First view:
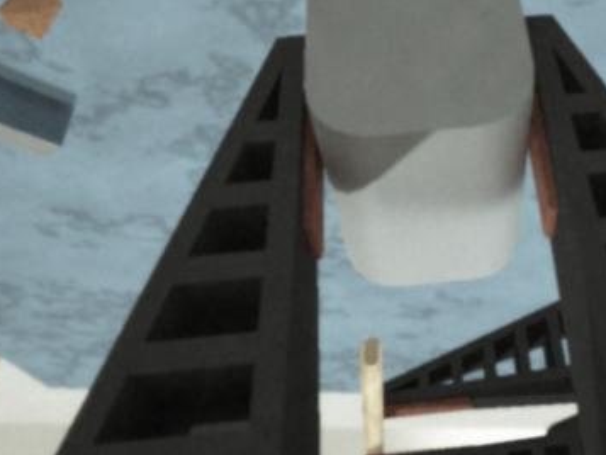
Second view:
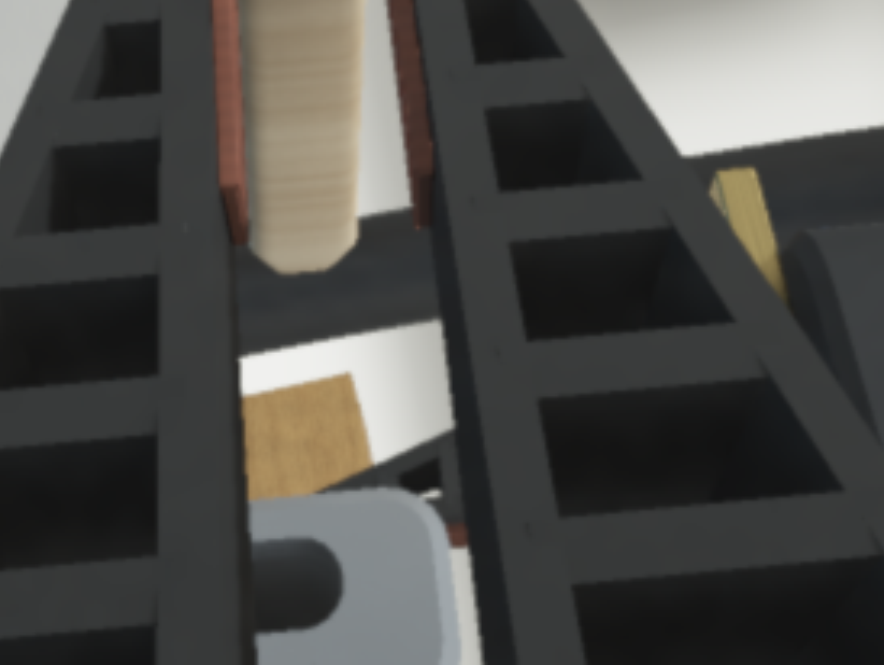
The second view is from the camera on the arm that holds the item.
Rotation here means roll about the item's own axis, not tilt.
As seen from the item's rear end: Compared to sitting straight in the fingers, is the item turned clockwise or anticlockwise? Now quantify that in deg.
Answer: 2° anticlockwise
